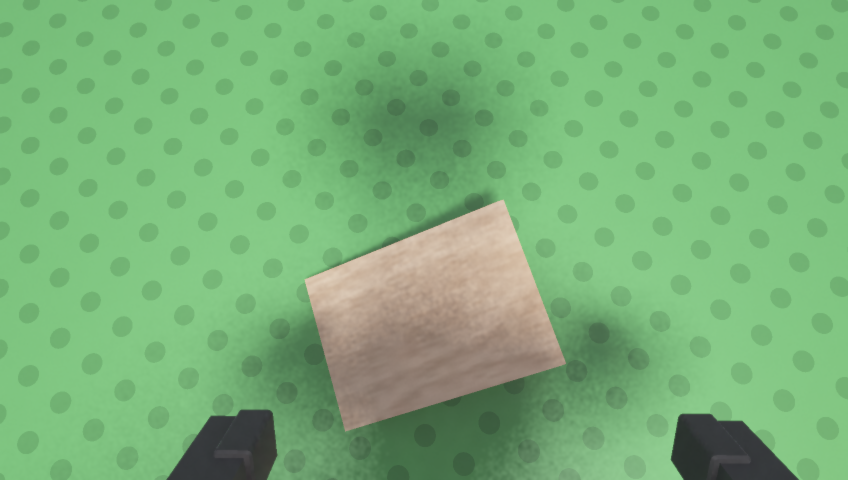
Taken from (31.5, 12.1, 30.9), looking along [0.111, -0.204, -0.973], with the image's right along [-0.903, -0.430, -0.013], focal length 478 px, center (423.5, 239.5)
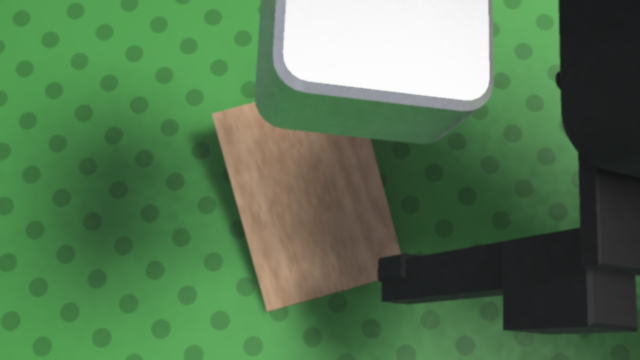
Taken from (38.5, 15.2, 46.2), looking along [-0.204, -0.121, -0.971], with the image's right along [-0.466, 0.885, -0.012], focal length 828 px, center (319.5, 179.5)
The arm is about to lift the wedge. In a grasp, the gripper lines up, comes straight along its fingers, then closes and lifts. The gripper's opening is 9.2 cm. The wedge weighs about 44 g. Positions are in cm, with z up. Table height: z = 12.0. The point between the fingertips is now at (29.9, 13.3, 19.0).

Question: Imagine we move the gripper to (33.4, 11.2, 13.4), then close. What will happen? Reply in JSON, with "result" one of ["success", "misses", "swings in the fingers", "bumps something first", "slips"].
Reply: {"result": "bumps something first"}

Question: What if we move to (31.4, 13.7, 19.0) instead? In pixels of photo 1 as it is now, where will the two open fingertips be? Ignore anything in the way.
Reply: (209, 419) and (602, 422)
